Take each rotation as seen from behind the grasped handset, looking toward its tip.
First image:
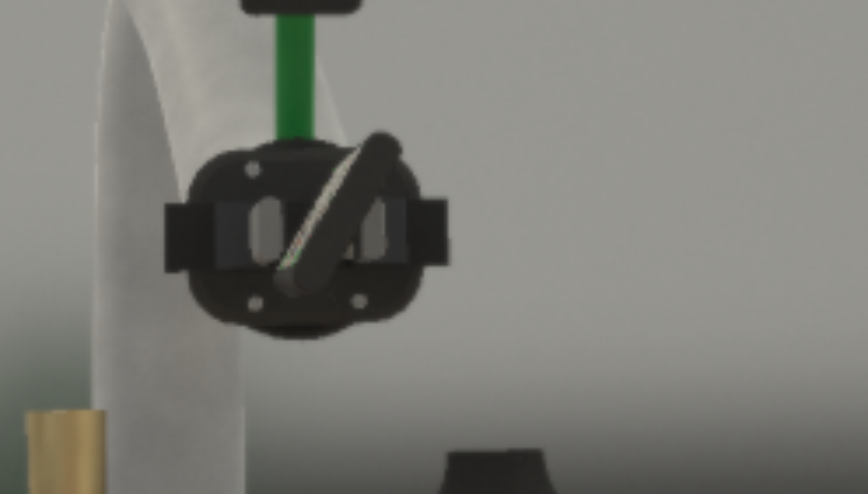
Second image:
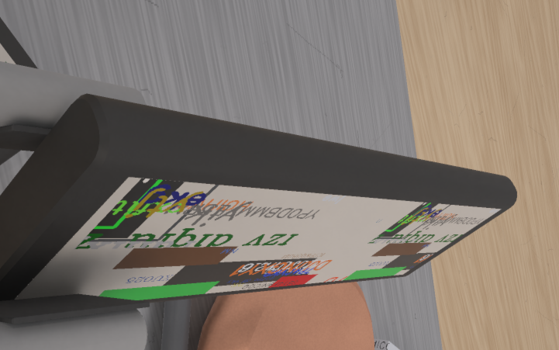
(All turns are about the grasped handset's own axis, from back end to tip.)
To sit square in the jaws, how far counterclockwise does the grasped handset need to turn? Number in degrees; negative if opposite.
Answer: -31
